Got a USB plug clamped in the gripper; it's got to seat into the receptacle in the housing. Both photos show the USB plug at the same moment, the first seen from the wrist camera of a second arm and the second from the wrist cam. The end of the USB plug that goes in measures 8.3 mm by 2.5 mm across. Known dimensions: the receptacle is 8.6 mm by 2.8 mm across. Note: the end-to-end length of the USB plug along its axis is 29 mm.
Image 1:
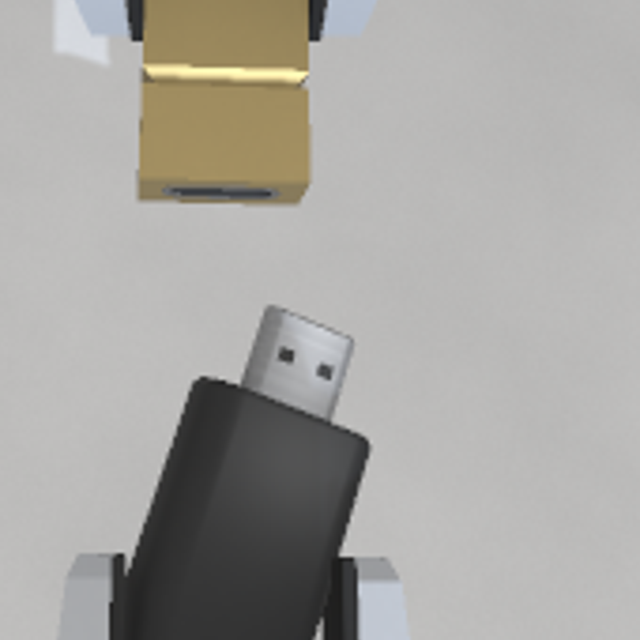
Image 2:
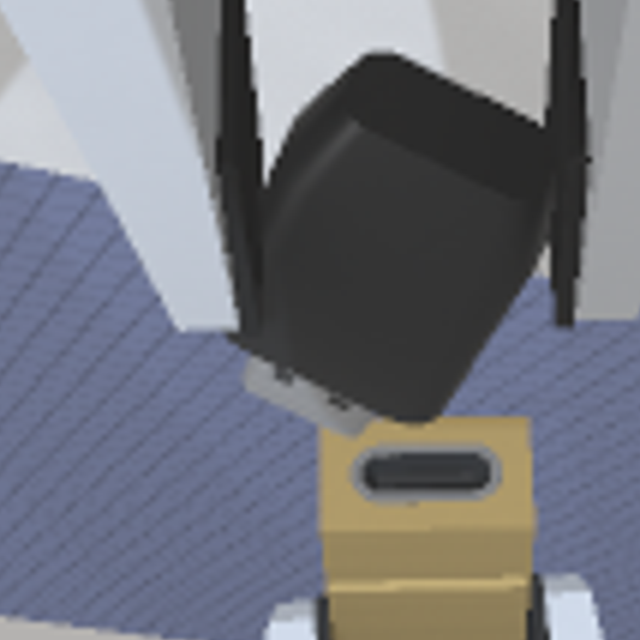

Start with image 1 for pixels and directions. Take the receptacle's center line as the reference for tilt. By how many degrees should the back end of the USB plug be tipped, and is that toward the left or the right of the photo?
18.3°, toward the right.
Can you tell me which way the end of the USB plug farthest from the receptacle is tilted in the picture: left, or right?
Left
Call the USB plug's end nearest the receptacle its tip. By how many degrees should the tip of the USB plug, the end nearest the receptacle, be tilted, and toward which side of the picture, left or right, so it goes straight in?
18.3° to the left
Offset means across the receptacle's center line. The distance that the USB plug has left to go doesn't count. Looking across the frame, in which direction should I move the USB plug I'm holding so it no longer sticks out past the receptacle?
To the left.
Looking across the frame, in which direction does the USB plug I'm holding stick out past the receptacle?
To the right.
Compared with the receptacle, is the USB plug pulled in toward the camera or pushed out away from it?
Pushed out
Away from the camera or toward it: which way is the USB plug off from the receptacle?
away
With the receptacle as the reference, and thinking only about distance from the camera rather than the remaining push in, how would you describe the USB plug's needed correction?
Closer to the camera
